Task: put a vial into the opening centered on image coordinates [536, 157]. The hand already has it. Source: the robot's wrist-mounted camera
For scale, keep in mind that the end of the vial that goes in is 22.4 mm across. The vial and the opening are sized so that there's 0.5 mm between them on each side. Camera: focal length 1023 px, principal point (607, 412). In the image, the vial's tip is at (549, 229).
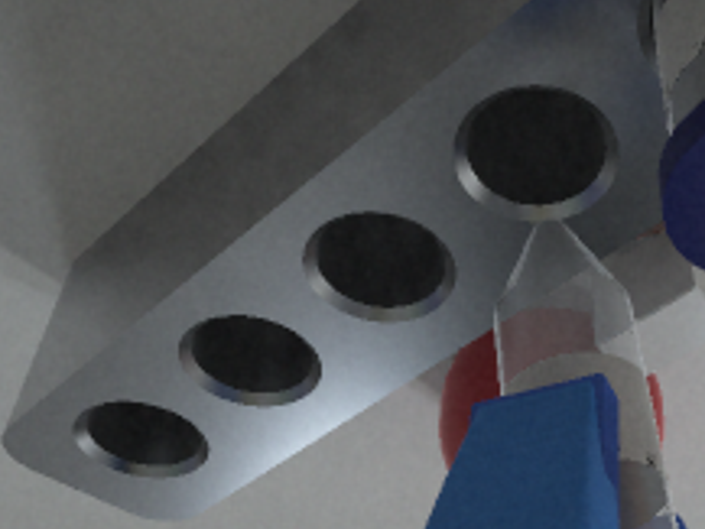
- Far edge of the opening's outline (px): (538, 212)
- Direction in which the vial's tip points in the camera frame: [-0.14, -0.80, 0.58]
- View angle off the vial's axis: 44 degrees
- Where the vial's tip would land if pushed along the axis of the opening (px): (549, 219)
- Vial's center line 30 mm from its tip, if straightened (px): (552, 358)
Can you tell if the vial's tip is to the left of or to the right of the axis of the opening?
Right
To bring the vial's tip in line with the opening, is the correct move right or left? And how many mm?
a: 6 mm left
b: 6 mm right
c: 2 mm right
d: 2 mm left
d
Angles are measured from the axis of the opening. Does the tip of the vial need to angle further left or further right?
Further right
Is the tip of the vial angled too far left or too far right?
Too far left
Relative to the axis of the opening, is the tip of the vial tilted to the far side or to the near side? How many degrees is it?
Near side, 3 degrees
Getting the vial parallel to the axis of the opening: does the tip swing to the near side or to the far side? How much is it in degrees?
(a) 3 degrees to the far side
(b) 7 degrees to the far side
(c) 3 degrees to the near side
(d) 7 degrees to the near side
a
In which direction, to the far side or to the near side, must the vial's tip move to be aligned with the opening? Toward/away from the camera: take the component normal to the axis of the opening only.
Near side
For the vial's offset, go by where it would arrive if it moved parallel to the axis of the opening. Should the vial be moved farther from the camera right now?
No
